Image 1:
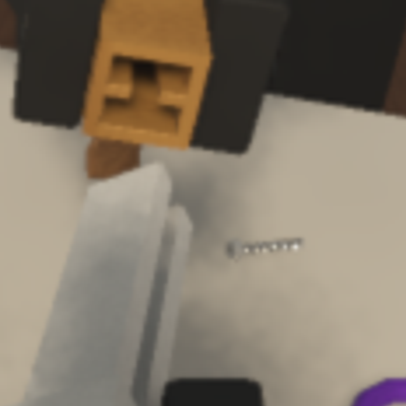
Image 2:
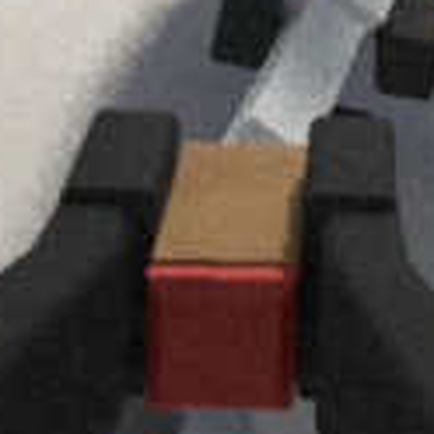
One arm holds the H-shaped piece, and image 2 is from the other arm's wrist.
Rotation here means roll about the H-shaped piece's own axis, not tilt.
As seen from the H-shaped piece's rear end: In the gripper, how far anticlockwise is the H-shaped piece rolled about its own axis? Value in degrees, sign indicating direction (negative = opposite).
26
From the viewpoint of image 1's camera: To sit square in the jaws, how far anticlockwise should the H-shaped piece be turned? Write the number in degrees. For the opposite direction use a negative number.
-26
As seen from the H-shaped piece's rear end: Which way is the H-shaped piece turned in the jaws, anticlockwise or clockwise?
anticlockwise
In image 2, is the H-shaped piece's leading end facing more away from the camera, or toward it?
toward
